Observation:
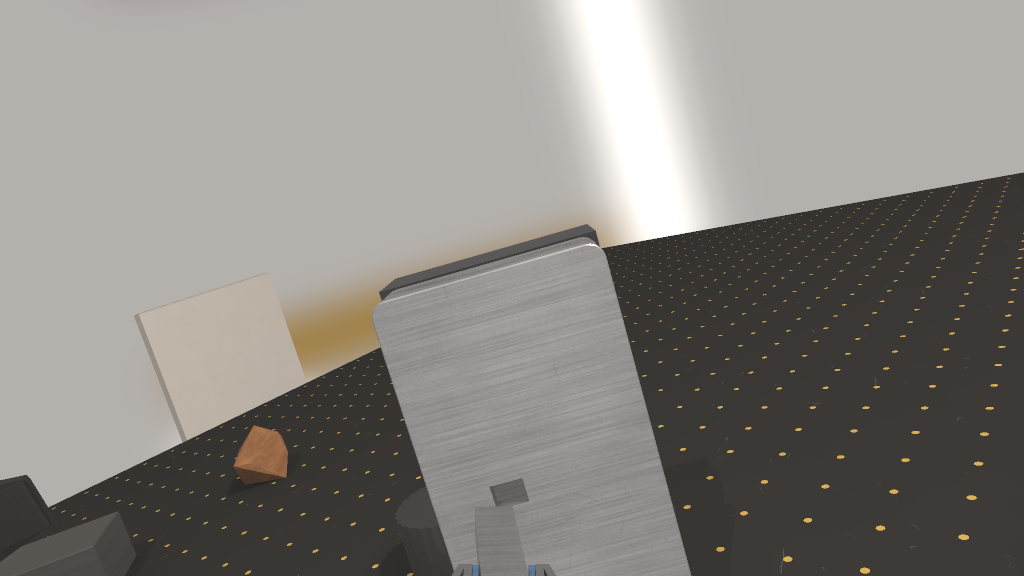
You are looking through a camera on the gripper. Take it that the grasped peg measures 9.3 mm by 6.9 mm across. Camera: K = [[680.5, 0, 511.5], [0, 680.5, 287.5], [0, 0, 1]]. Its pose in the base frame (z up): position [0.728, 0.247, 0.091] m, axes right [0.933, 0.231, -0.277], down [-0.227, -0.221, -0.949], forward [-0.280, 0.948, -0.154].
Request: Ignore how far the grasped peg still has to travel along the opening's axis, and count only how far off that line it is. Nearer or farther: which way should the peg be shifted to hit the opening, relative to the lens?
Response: Farther
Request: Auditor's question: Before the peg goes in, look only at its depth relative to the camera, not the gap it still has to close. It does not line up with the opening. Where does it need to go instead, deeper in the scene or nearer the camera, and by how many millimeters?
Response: Deeper in the scene, 7 mm
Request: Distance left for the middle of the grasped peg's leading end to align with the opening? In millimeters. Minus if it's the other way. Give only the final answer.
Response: -4
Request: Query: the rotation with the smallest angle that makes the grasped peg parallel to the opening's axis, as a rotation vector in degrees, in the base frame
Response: [4, 1, -7]
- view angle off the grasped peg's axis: 23 degrees
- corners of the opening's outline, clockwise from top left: [489, 486], [522, 478], [529, 501], [496, 509]
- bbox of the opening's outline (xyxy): [489, 478, 529, 509]
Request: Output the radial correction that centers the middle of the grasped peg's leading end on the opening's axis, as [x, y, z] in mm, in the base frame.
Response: [1.2, 0.3, -8.0]
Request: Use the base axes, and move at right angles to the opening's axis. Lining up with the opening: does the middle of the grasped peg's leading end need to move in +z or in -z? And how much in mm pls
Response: 8 mm -z
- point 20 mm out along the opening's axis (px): [508, 529]
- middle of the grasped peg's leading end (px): [493, 520]
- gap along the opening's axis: 29 mm
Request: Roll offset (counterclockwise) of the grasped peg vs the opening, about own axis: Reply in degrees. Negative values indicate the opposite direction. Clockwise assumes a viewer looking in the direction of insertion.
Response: -16
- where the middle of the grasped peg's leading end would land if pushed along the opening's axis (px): [497, 470]
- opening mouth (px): [509, 494]
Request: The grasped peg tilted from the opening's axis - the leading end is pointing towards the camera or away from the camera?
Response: away
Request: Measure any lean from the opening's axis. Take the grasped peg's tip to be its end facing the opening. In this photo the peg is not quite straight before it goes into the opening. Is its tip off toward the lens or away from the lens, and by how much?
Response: Away from the lens, 6°
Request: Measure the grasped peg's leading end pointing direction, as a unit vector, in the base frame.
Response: [-0.35, 0.94, -0.07]
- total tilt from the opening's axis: 8 degrees
